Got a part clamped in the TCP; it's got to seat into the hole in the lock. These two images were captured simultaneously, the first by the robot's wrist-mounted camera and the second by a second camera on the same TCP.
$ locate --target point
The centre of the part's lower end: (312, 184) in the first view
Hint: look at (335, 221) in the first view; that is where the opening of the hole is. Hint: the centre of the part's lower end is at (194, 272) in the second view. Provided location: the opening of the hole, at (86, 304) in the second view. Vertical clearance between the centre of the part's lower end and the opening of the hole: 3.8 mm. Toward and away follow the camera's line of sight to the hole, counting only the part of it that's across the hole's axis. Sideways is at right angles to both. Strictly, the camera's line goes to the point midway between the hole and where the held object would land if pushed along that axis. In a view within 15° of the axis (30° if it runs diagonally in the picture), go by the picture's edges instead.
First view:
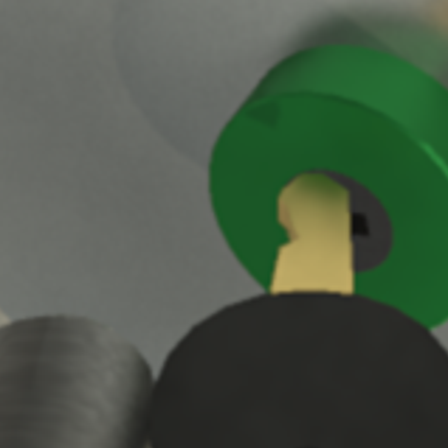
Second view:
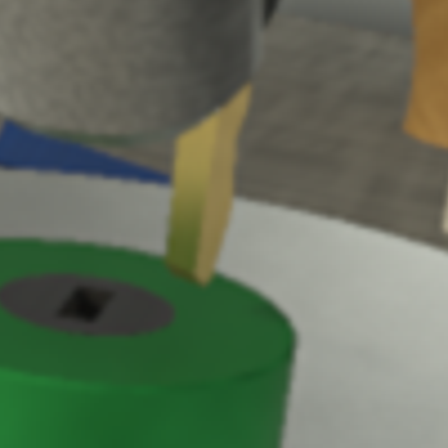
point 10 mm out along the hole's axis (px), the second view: (96, 163)
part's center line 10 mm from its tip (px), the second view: (210, 153)
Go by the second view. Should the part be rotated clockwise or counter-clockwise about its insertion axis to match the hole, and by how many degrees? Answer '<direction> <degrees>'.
counter-clockwise 10
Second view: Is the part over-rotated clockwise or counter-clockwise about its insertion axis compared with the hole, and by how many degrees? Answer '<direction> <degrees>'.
clockwise 10
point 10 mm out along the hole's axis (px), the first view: (298, 291)
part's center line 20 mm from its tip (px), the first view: (310, 322)
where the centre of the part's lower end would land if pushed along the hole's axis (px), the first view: (326, 160)
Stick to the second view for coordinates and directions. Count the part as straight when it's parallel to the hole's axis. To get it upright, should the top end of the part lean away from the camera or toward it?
away
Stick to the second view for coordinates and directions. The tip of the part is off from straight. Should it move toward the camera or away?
toward
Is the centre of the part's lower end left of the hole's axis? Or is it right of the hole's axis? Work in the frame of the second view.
right
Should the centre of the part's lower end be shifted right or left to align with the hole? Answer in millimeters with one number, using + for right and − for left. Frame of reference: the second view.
-7.4
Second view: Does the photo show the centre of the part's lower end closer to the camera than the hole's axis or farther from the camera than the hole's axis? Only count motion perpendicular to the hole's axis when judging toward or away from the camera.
closer
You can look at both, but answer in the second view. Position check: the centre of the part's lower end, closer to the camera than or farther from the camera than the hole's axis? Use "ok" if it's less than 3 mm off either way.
ok
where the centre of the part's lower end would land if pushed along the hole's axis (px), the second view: (188, 324)
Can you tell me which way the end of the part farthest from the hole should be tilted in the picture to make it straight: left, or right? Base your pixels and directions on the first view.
Left
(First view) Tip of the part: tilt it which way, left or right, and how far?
16° to the right
